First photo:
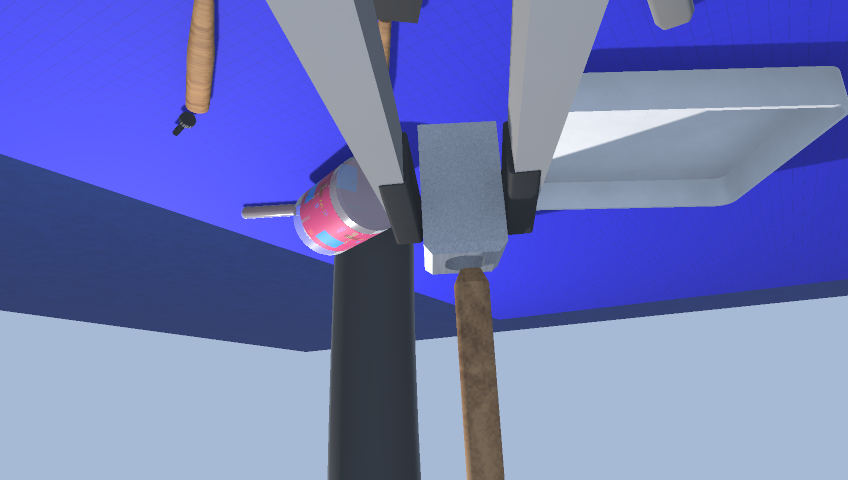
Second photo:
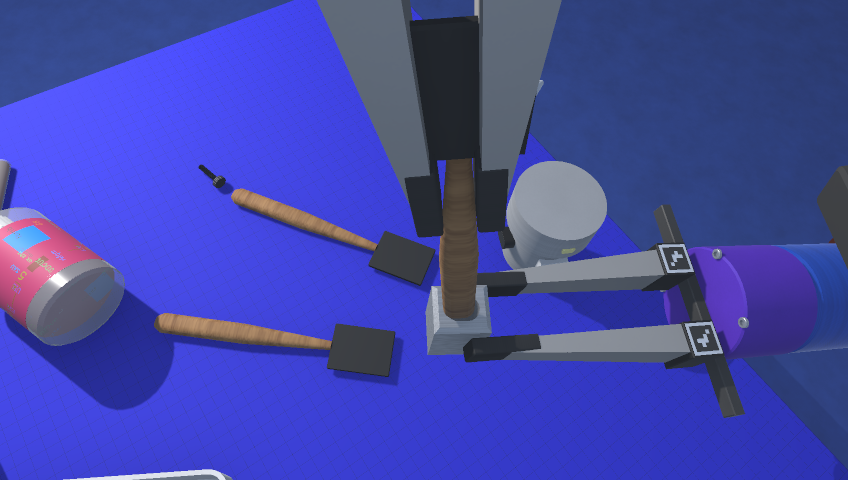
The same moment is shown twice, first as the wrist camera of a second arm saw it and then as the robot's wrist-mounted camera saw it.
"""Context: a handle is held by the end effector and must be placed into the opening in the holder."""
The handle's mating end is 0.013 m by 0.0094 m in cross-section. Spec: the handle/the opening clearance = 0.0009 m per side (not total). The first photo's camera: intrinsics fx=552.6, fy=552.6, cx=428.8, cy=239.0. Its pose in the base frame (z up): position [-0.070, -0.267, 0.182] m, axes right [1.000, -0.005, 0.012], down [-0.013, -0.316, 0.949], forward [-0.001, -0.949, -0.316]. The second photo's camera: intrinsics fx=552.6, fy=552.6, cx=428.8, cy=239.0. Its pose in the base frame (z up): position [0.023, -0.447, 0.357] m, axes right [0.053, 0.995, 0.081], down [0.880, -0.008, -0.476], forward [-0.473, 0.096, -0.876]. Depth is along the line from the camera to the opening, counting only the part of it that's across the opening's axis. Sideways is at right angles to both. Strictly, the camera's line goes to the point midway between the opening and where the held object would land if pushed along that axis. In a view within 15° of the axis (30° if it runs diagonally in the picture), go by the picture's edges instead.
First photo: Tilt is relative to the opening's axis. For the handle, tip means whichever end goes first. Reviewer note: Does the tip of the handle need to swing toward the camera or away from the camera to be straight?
The tip needs to swing 7° away from the camera.
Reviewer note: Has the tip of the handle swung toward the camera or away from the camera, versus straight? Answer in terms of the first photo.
The tip has swung 7° toward the camera.
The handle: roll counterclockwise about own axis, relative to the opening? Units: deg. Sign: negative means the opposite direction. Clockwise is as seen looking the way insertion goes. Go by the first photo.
0
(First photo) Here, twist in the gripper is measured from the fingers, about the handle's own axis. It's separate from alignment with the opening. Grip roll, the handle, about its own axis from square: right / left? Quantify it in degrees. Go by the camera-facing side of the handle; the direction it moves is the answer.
0 degrees
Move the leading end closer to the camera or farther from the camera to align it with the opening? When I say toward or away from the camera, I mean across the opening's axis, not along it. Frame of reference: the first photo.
Closer
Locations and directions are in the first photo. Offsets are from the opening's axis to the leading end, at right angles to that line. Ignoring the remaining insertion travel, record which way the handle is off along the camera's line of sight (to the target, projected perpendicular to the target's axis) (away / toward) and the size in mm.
Away, 2.0 mm
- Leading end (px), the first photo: [470, 269]
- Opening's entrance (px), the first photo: [465, 263]
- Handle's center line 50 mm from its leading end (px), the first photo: [484, 462]
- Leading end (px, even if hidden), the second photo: [458, 310]
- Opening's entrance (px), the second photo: [462, 308]
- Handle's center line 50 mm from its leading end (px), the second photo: [458, 263]
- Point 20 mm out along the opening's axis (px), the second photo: [469, 291]
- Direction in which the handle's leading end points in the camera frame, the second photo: [0.05, 0.43, 0.90]
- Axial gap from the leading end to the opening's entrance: 1.3 mm
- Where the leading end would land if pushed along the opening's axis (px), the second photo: [458, 311]
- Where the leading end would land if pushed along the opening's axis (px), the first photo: [469, 264]
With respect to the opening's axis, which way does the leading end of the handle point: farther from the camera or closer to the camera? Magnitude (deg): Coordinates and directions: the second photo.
Farther, 3 degrees
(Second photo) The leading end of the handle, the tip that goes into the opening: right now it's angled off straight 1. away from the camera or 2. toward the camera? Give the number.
1
